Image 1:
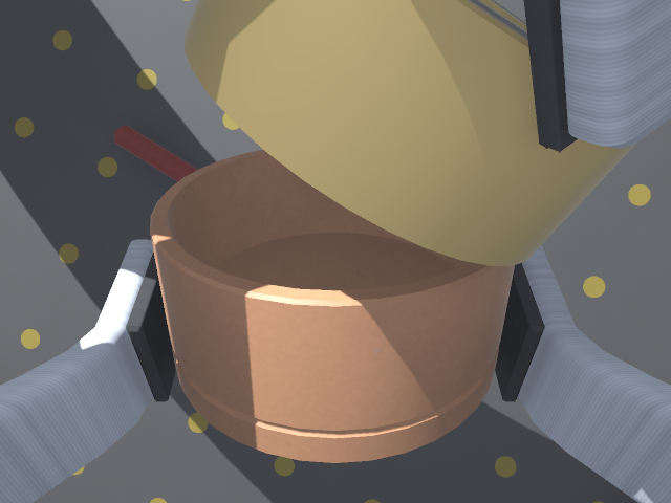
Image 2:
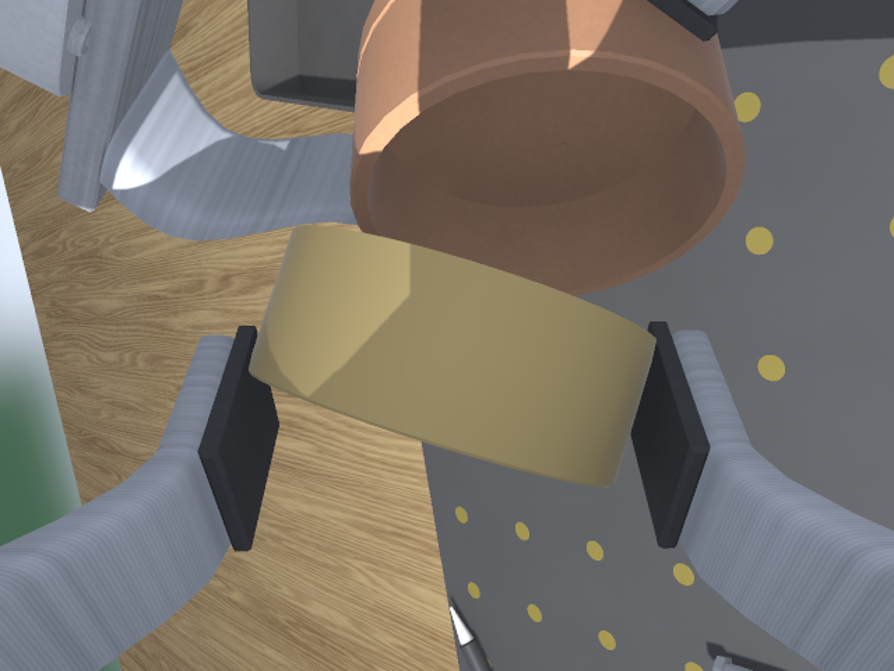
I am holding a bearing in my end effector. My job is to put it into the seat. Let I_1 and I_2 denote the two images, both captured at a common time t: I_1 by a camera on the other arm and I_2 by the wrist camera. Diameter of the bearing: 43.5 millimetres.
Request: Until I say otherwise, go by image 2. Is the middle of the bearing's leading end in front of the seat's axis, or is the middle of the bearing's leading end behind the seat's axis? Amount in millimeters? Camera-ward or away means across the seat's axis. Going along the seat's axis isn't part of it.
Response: In front, 1 mm
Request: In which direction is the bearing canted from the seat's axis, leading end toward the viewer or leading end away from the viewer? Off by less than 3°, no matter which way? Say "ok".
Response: Toward
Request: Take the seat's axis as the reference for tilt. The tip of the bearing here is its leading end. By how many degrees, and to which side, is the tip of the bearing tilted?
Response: 20° to the right
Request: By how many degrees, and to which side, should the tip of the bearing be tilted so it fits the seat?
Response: 20° to the left
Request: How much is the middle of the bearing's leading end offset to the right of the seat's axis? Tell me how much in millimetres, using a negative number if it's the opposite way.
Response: -9
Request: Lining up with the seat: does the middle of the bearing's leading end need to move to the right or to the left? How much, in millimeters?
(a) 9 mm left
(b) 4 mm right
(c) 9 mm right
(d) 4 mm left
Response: c
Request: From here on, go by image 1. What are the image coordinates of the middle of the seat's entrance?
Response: [335, 199]
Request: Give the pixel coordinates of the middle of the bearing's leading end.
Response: [374, 127]
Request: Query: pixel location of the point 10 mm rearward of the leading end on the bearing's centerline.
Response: [426, 46]
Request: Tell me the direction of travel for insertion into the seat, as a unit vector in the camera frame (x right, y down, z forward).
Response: [0.00, 0.87, 0.50]
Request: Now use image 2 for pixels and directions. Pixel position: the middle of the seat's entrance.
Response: [542, 206]
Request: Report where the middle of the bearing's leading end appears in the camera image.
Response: [472, 291]
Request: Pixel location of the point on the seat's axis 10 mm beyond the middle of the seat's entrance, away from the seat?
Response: [548, 274]
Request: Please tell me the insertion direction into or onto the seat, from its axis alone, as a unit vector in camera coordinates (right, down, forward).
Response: [-0.01, -0.89, 0.46]
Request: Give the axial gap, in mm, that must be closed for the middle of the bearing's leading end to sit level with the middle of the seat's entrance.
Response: 12 mm
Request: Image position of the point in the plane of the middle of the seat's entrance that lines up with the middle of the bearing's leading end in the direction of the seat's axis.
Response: [470, 206]
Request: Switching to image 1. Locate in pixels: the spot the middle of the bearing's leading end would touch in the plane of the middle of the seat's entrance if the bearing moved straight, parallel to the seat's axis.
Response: [371, 226]
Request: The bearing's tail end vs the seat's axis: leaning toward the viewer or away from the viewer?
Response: Toward
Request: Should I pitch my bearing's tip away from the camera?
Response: No.
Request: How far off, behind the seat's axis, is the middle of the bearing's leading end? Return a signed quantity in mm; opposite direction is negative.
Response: -8
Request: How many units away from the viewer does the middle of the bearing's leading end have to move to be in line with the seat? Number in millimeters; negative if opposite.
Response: +8
